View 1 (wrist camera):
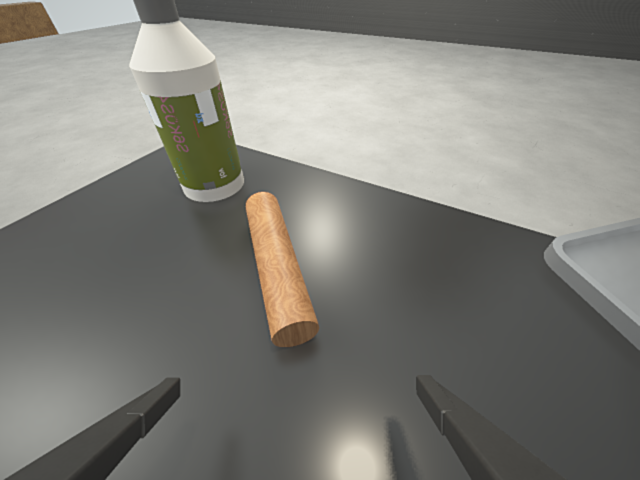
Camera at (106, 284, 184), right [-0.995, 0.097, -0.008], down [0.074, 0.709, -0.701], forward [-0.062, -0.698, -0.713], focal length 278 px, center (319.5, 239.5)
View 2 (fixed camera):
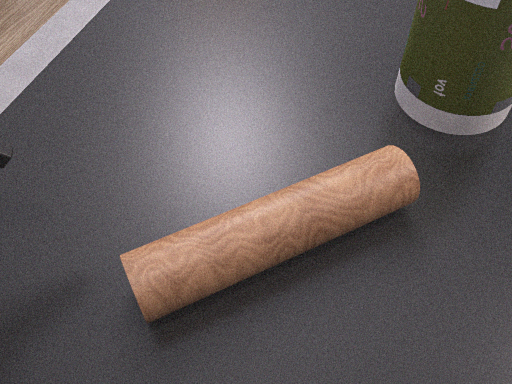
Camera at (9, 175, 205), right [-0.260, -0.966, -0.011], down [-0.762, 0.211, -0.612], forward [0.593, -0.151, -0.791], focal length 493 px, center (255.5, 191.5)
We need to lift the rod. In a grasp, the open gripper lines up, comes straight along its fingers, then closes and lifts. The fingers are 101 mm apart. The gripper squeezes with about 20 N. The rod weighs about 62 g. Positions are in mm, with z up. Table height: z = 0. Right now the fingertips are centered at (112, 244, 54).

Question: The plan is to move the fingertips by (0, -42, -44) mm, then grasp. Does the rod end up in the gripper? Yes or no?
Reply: No

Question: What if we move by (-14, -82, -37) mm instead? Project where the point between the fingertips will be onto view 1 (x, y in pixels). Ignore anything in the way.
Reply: (316, 280)

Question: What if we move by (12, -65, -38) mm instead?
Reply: (280, 304)
